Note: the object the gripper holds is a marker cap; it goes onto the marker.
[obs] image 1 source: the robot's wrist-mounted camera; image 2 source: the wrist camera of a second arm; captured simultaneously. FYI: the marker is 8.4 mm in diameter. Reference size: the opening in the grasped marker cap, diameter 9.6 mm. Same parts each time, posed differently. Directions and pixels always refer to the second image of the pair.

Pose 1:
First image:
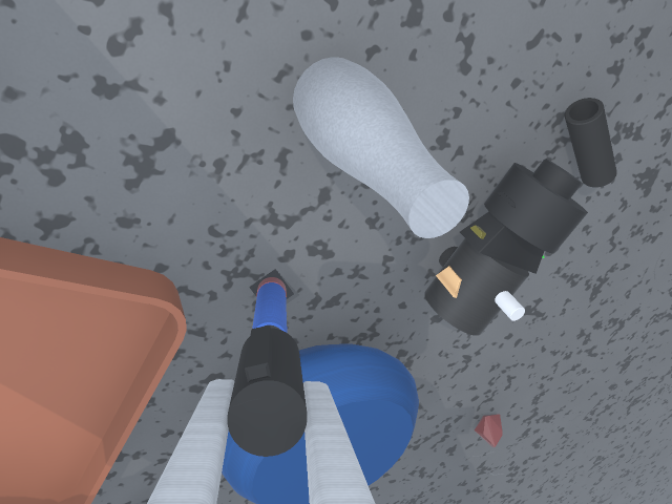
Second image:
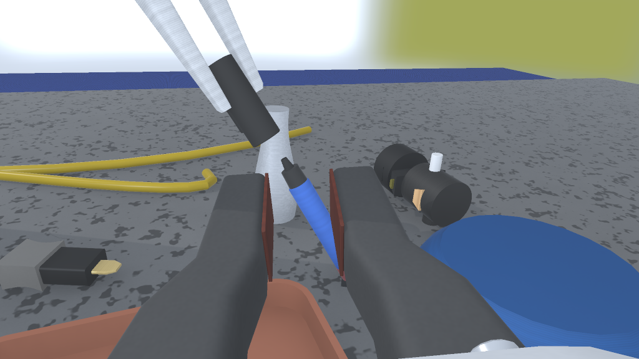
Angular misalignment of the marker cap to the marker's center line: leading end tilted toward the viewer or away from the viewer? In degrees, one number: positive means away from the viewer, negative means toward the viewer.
-4

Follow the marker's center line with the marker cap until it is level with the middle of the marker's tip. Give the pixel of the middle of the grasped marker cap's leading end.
(278, 158)

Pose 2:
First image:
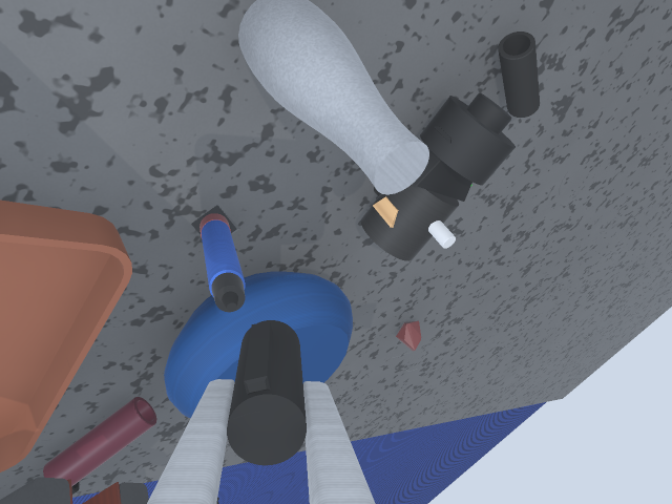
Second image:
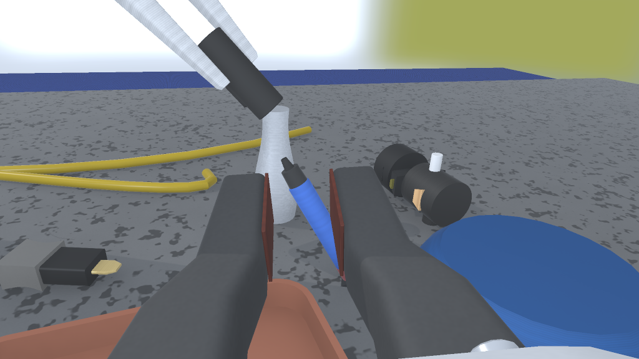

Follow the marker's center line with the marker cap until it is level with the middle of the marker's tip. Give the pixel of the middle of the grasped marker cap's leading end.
(295, 149)
